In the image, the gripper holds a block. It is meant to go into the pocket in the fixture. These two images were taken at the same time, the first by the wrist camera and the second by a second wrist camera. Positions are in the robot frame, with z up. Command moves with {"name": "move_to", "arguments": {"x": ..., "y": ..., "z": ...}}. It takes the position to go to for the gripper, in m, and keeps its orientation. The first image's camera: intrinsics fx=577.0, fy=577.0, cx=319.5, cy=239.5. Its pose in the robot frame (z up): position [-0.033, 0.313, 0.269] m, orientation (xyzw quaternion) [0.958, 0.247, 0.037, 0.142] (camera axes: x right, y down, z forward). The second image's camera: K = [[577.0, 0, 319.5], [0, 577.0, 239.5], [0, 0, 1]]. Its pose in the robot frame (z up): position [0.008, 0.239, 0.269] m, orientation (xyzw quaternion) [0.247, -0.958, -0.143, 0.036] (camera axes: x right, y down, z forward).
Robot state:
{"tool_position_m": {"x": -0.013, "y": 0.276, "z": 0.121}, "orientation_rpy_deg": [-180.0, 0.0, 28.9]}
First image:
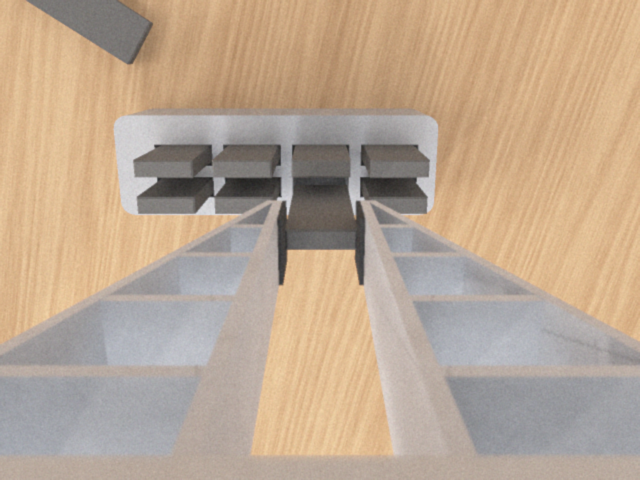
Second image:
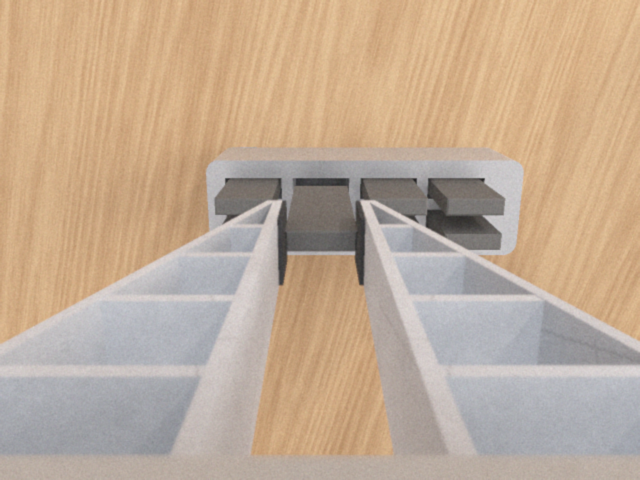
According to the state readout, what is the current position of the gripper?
{"x": -0.013, "y": 0.276, "z": 0.121}

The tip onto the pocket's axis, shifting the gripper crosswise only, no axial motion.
{"name": "move_to", "arguments": {"x": -0.013, "y": 0.276, "z": 0.121}}

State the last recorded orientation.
[-180.0, 0.0, 28.9]
